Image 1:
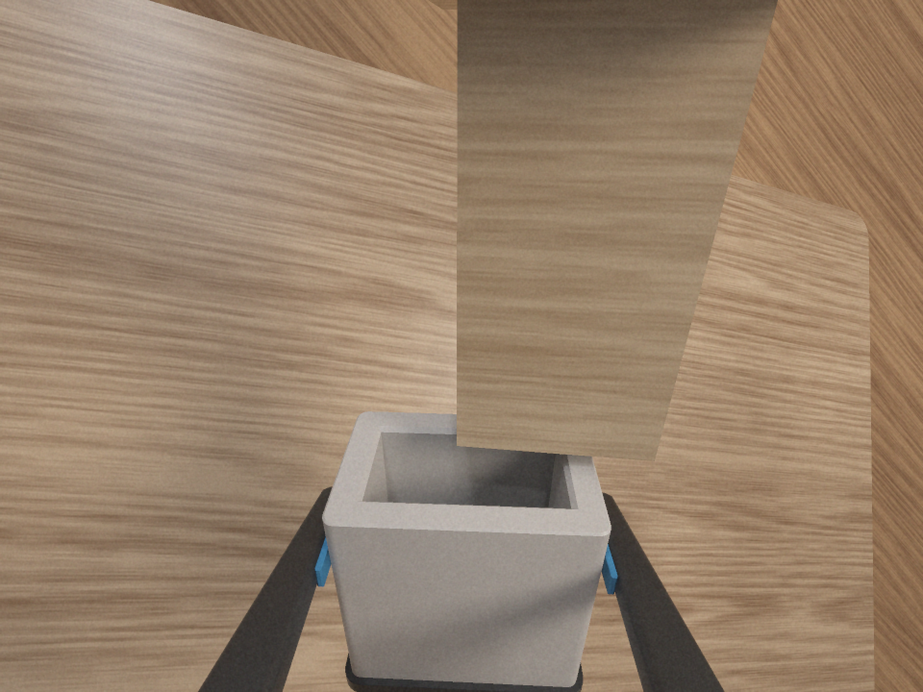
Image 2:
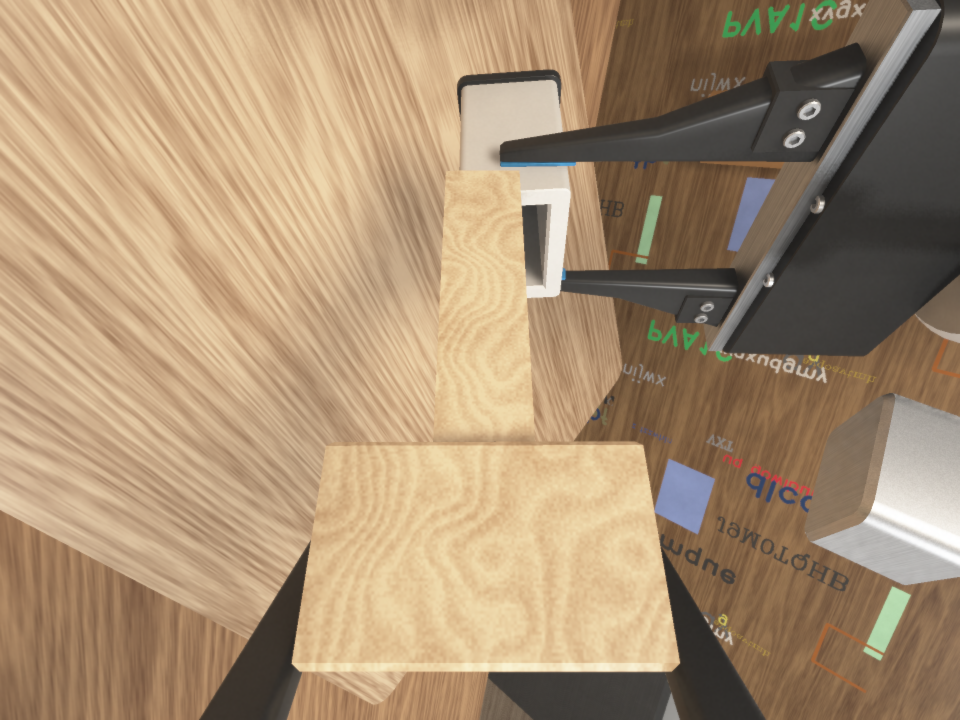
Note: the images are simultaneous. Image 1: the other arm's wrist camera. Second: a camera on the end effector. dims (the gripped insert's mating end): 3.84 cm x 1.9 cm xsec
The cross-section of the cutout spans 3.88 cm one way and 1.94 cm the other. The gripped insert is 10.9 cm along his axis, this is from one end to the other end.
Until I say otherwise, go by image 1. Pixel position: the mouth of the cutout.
(467, 463)
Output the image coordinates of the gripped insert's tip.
(551, 422)
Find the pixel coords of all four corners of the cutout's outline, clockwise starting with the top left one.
(380, 428), (558, 434), (572, 505), (361, 497)
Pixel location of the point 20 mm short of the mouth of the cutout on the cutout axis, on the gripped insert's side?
(468, 381)
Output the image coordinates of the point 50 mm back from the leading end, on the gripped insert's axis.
(580, 182)
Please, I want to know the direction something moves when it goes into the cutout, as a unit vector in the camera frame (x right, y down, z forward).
[0.00, 0.87, 0.49]
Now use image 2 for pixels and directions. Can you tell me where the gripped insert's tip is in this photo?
(482, 223)
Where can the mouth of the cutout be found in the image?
(515, 252)
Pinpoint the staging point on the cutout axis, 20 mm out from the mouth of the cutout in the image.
(517, 303)
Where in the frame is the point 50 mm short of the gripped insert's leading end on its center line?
(483, 377)
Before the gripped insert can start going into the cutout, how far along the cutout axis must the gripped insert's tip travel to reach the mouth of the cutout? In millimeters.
3.6 mm
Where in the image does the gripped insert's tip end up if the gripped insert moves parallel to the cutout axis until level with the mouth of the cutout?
(482, 214)
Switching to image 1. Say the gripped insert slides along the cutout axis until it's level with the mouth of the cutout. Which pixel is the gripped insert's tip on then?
(549, 435)
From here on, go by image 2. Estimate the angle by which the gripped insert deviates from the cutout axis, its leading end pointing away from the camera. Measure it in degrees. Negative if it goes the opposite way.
0.0
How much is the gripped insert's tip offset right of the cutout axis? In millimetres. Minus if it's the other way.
-9.6
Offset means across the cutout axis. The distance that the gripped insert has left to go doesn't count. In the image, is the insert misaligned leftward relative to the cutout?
Yes
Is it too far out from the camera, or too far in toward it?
Too far in toward the camera, 17.4 mm.
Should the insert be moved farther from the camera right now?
Yes
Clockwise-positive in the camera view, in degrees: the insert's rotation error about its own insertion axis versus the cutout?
3.7°
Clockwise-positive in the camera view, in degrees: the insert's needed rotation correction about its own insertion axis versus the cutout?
-3.7°
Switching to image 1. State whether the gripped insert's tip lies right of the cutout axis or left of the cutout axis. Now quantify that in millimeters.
Right, 16.6 mm
